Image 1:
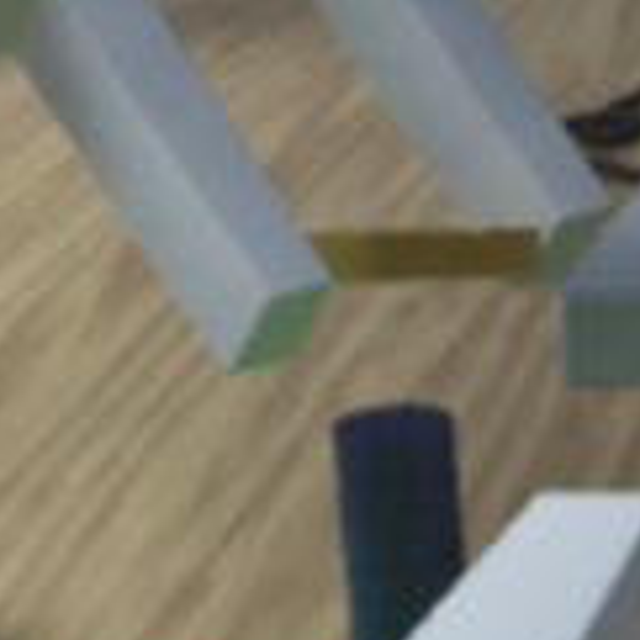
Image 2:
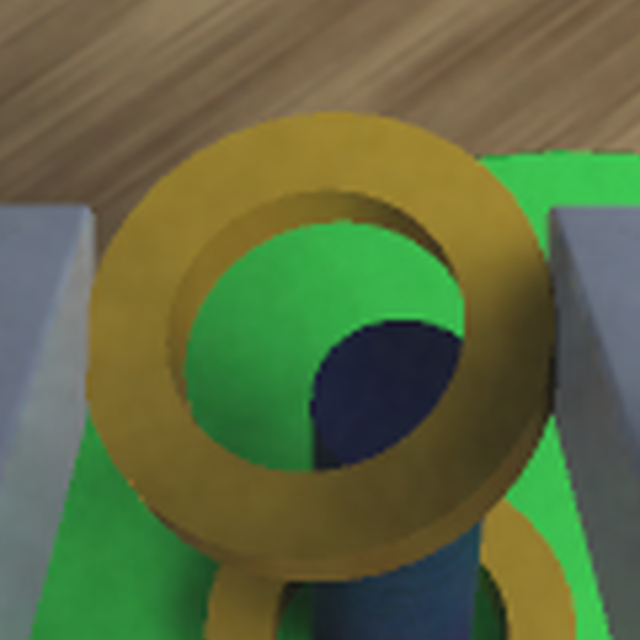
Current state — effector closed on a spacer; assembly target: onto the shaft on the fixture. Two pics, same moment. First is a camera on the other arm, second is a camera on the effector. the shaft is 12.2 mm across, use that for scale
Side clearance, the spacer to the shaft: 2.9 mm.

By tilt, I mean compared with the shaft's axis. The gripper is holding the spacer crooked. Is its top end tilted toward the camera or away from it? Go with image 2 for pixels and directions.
toward
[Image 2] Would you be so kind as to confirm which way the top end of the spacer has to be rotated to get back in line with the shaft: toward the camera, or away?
Away
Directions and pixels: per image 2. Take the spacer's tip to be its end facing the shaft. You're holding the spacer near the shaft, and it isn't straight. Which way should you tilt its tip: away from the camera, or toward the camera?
toward
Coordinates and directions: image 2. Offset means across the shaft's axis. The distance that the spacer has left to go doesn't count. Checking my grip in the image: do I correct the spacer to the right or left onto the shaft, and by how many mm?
Right, 5 mm
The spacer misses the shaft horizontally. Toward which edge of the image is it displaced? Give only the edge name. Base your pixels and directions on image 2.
left
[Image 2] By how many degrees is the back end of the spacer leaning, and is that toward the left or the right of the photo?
10°, toward the left.
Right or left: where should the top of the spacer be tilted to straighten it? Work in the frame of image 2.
right
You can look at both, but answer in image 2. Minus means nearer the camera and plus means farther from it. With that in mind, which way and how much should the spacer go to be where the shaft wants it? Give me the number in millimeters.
+4 mm
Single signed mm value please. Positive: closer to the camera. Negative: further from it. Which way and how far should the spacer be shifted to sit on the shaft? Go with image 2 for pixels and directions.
-4
